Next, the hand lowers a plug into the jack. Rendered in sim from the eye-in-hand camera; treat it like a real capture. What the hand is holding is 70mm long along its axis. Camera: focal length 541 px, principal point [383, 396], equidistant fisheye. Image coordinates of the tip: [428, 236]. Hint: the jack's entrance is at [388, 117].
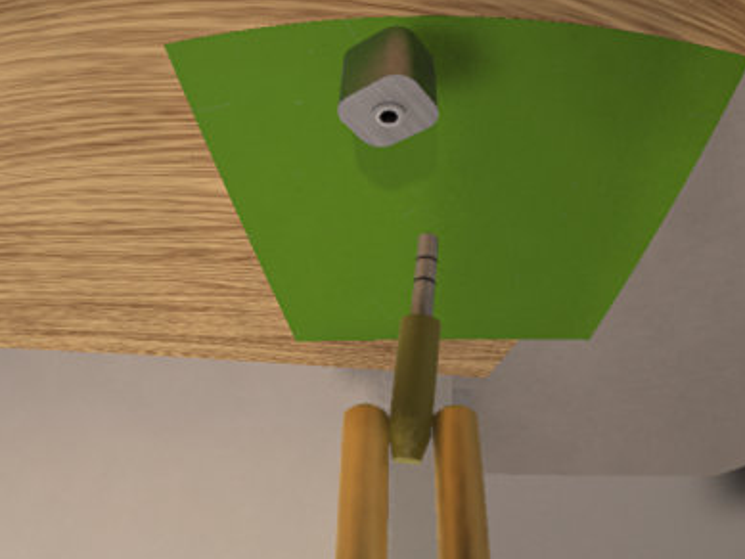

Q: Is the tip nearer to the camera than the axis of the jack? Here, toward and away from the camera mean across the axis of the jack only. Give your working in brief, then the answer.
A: Tip at [428, 236], jack at [388, 117]
Gap along the axis ≈ 62.8 mm
Pushed straight in, it lands at [423, 106]
Its miss has a component of 9.7 px nearer to the camera
Scale that way ≈ 1.93 px/mm
Offset = 9.7 / 1.93 = 5.0 mm
Final answer: Yes
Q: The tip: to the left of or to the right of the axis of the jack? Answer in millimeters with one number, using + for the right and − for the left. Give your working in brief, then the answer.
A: Tip at [428, 236], jack at [388, 117]
Gap along the axis ≈ 62.8 mm
Pushed straight in, it lands at [423, 106]
Its miss has a component of 34.4 px to the right
Scale that way ≈ 2.65 px/mm
Offset = 34.4 / 2.65 = 13.0 mm
Final answer: 13.0
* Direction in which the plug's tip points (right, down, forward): [0.11, -0.95, 0.31]
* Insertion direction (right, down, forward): [0.01, -0.94, 0.34]
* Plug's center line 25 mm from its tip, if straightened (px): [431, 307]
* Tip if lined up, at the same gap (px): [387, 246]
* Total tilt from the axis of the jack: 6°
